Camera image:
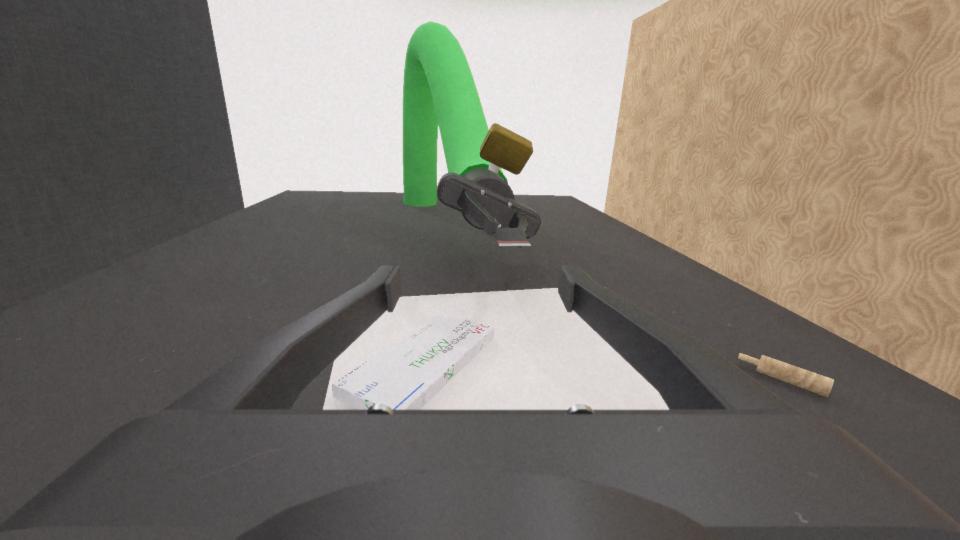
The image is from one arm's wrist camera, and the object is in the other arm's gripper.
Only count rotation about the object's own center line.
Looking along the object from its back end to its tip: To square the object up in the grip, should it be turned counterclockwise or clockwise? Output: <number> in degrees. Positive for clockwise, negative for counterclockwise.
-23
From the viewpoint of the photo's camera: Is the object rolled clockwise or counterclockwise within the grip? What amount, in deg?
23 deg counterclockwise
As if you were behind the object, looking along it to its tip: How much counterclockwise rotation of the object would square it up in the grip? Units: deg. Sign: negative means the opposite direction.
23
